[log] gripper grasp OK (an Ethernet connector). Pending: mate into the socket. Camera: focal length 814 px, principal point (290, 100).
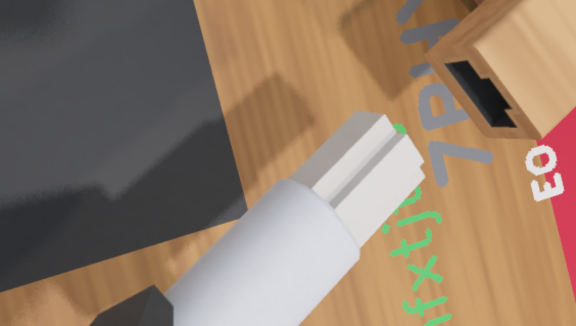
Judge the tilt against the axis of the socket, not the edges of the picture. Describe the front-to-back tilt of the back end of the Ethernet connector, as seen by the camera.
Leaning toward the camera
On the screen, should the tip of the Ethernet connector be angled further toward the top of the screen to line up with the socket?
No
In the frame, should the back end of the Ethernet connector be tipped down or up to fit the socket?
up
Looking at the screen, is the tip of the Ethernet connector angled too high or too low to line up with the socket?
Too high
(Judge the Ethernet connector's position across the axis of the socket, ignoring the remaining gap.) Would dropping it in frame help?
Yes
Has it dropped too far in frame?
No
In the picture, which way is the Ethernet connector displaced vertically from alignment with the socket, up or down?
Up
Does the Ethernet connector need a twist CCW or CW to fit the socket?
It needs a 13° twist CCW.
